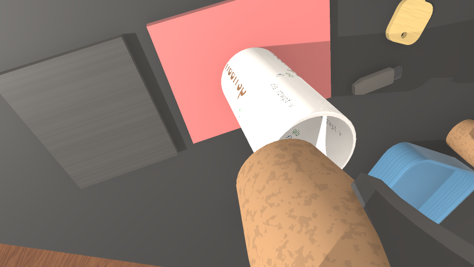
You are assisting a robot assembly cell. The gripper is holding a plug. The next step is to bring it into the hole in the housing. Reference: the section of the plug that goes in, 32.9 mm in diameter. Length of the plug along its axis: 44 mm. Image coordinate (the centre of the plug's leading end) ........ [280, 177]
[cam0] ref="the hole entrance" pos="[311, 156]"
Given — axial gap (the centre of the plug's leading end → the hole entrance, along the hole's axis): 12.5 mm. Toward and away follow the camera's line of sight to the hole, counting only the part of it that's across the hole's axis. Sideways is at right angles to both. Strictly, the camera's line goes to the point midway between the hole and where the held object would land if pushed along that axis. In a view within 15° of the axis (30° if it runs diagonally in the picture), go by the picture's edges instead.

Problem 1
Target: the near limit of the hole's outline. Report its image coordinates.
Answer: [293, 126]
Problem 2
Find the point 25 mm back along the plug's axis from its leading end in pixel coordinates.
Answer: [319, 246]
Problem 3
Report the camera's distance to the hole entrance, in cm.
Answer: 10.5 cm
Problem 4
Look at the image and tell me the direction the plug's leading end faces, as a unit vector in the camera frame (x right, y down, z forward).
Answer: [-0.24, -0.52, 0.82]
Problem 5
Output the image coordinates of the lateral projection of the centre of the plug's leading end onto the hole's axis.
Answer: [329, 179]
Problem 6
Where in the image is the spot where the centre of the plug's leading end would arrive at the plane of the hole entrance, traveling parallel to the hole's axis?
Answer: [266, 152]
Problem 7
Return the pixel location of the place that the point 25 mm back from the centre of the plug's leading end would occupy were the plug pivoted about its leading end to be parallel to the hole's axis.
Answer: [321, 248]
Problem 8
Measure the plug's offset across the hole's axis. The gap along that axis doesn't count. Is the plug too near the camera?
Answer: Yes
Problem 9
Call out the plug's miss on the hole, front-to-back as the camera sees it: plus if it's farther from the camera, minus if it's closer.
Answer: -13.3 mm
